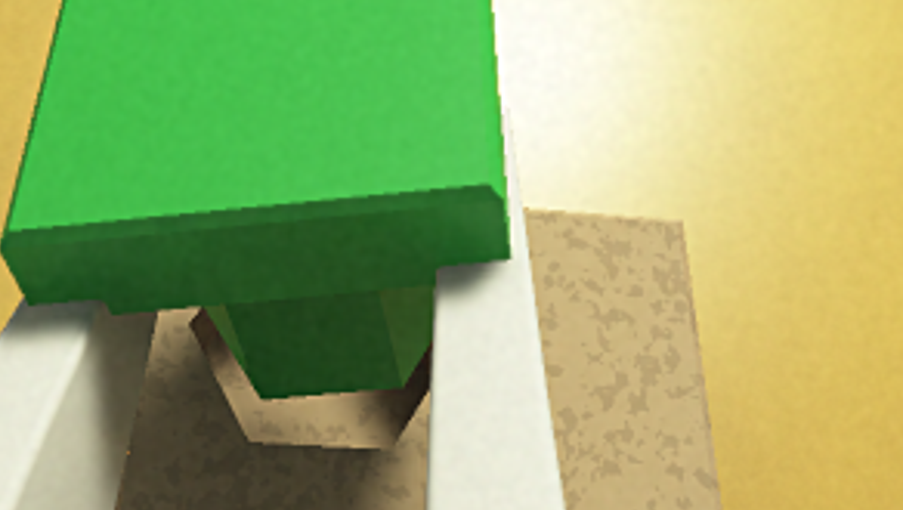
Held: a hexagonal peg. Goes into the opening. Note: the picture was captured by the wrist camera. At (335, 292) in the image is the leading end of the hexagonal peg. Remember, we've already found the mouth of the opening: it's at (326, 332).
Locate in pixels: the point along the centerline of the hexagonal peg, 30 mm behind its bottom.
(280, 102)
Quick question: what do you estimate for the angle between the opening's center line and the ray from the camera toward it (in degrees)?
26.8°
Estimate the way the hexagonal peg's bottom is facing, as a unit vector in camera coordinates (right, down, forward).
[0.11, 0.71, 0.69]
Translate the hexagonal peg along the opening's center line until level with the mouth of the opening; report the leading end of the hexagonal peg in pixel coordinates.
(326, 329)
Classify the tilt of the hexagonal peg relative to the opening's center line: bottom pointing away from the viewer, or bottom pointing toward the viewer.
Toward
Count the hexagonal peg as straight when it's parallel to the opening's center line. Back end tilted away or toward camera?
away
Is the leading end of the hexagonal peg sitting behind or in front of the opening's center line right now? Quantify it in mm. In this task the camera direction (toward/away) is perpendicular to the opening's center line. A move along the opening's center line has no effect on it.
0 mm
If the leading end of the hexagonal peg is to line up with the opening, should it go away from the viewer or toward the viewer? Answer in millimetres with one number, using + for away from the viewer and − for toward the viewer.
0
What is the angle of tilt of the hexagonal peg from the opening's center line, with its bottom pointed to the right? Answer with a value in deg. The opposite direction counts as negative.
17.8
